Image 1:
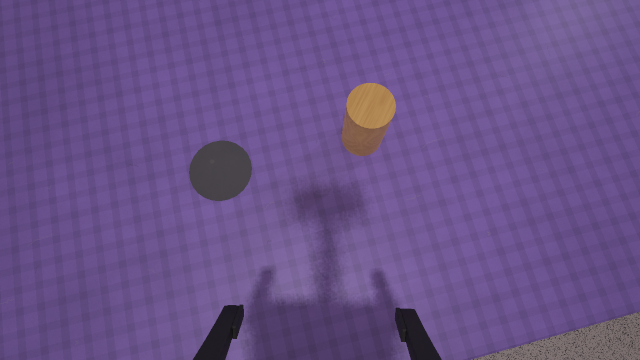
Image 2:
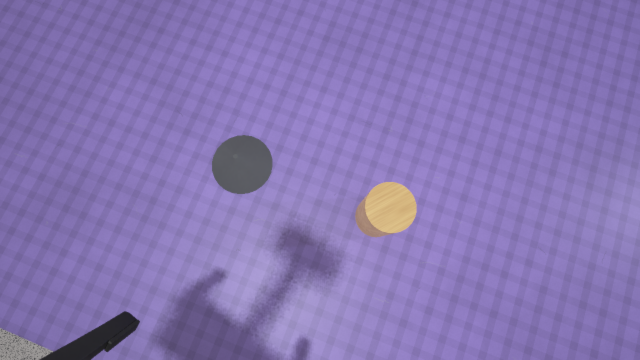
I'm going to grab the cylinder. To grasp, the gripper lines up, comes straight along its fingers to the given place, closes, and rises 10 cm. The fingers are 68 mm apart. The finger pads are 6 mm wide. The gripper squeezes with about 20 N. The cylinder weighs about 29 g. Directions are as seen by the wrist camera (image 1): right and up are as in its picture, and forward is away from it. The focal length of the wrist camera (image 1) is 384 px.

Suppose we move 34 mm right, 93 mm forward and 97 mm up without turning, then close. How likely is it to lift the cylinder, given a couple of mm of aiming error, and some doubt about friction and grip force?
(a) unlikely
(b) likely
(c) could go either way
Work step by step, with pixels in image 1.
Open fingertips: (319, 123) and (417, 125)
Their height above the table: 41 mm
Way in: clear.
The fingers overlap it by 21 mm from their tips.
Width at the pads: 30 mm
Once gripped, the pads press on it about 10° from head-on.
Weight: about 29 g
Center of mass: (365, 122)
The pads can hold that.
Answer: b

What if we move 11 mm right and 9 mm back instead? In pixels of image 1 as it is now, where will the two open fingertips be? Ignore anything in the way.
(266, 316) and (426, 319)
